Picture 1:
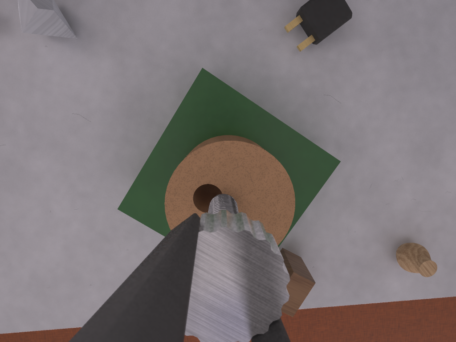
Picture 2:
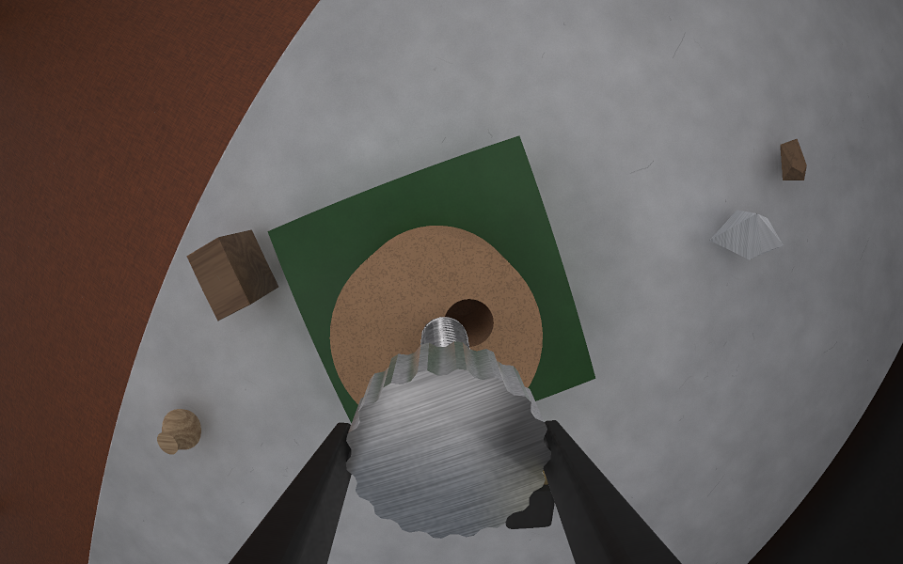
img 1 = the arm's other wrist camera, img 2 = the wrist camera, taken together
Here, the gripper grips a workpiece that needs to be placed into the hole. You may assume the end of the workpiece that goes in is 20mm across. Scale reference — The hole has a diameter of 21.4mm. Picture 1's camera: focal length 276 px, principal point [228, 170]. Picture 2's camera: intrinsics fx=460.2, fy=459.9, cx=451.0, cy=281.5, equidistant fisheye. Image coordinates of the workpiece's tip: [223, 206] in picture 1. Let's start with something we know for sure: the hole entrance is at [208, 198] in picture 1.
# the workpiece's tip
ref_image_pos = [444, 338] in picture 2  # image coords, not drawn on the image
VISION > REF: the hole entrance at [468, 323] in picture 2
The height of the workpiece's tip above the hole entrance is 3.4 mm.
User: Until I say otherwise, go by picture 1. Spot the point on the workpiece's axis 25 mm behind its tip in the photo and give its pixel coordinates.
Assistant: [223, 219]

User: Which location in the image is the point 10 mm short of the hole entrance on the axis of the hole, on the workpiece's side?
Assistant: [207, 202]

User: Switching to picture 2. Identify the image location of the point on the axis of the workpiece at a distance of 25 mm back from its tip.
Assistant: [445, 359]

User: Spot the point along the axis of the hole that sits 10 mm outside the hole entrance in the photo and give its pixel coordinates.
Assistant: [470, 330]

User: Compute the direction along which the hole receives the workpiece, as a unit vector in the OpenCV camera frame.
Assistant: [-0.02, -0.19, 0.98]

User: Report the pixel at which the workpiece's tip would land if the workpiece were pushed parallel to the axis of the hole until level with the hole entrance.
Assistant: [444, 335]

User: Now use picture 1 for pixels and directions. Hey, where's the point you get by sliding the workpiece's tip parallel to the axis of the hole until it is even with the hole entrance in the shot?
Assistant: [223, 205]

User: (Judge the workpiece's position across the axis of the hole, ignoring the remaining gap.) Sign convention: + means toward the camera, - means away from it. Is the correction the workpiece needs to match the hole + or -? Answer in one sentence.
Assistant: The correction is +.

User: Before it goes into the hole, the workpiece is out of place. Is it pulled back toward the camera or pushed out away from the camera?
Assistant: Pushed out

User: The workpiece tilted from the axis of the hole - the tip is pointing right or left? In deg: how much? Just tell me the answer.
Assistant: 0°

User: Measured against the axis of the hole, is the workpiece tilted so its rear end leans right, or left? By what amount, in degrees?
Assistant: 0°

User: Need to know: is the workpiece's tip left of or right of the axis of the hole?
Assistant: right

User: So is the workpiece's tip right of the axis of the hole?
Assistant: yes

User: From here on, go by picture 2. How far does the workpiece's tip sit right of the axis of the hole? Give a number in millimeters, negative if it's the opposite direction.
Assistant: -11.0
